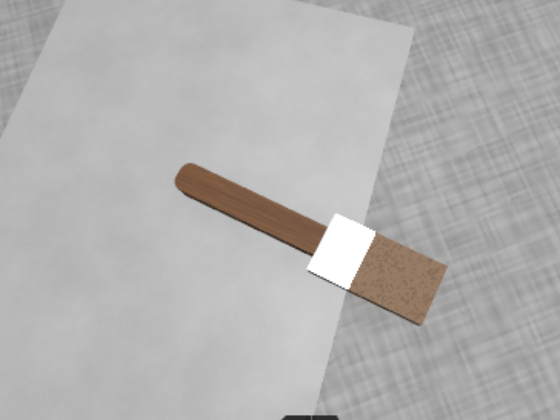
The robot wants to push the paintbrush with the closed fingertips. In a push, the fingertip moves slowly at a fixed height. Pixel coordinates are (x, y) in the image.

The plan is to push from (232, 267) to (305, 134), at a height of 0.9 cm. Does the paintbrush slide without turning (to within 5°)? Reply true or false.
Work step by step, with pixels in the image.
In the image, it goes mostly up.
The center of mass is at (322, 243).
The push's line passes left of the center of mass.
Pushing up, left of the center of mass, turns it clockwise.
Answer: false
